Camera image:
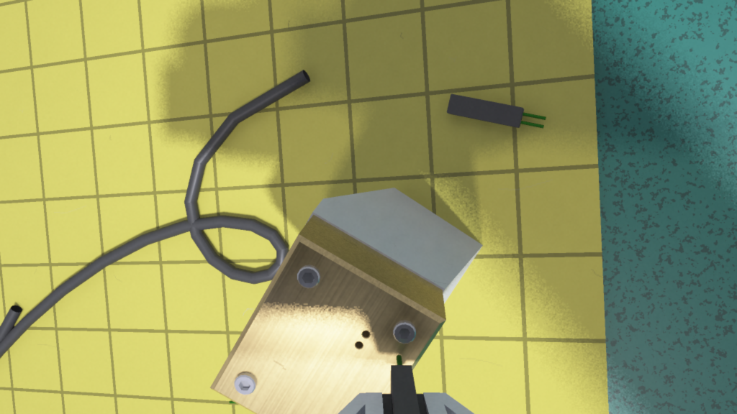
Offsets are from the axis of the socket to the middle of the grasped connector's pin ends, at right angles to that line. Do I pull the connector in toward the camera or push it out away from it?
Pull it in toward the camera, 3.0 mm.

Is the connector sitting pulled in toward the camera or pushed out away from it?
Pushed out away from the camera, 3.0 mm.

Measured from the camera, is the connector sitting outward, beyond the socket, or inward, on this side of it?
Outward

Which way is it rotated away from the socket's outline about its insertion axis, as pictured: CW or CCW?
CCW

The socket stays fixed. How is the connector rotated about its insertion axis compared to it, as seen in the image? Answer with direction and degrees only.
counterclockwise 30.3 degrees

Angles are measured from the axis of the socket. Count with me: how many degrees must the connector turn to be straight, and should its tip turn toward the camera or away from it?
3.4 degrees, toward the camera.

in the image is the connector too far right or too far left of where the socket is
too far right

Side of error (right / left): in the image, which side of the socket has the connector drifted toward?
Right

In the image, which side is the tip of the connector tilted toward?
Left

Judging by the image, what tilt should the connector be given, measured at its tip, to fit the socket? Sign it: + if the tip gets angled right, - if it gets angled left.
4.1°
